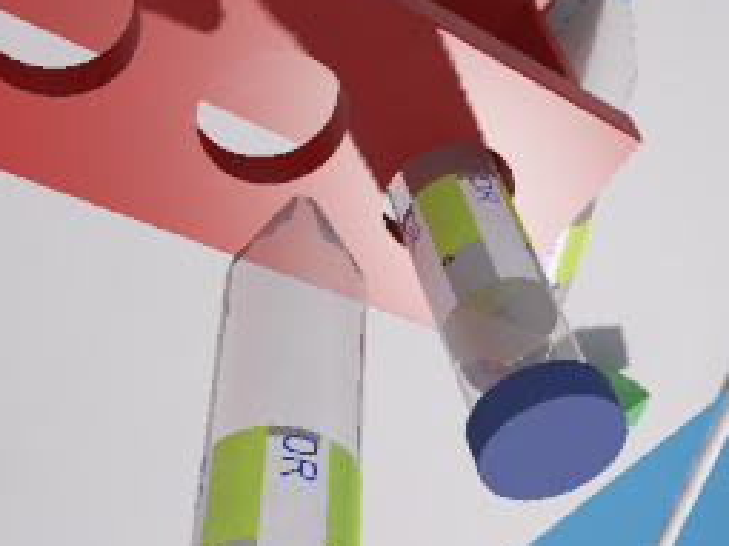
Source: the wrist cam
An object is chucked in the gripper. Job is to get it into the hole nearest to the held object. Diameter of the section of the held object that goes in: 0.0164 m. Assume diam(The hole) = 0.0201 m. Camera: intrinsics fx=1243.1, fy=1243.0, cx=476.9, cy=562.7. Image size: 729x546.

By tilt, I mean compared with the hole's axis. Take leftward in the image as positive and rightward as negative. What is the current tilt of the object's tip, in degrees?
-13.9°

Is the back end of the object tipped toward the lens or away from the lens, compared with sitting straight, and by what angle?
Toward the lens, 4.2°

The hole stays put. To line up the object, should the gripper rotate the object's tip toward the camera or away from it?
Rotate the tip 4.2° toward the camera.
